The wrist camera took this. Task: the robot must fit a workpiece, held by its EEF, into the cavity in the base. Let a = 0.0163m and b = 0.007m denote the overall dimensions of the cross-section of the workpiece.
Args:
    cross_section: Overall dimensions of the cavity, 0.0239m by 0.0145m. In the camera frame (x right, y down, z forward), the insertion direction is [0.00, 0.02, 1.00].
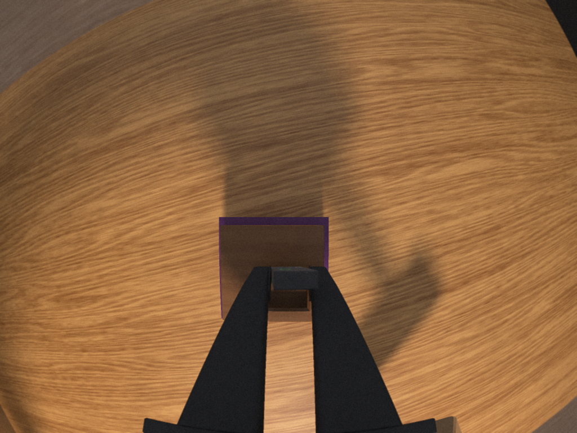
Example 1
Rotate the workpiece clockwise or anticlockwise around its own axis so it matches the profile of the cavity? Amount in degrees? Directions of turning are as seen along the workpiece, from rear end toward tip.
0.0 deg

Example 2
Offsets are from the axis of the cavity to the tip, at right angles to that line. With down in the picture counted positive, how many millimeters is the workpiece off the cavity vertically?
-13.9 mm

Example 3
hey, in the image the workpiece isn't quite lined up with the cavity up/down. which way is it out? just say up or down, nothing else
up

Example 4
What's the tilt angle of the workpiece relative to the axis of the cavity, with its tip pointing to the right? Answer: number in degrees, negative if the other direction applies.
-5.2

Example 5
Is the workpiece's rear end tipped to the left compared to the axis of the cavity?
No

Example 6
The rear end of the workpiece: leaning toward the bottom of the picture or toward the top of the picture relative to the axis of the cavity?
Up
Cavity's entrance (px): [286, 296]
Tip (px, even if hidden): [285, 273]
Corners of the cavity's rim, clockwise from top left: [264, 283], [307, 283], [307, 308], [264, 308]
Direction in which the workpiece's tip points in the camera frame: [-0.09, 0.14, 0.99]
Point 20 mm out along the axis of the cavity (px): [285, 307]
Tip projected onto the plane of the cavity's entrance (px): [285, 272]
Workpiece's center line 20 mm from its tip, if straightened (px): [285, 281]
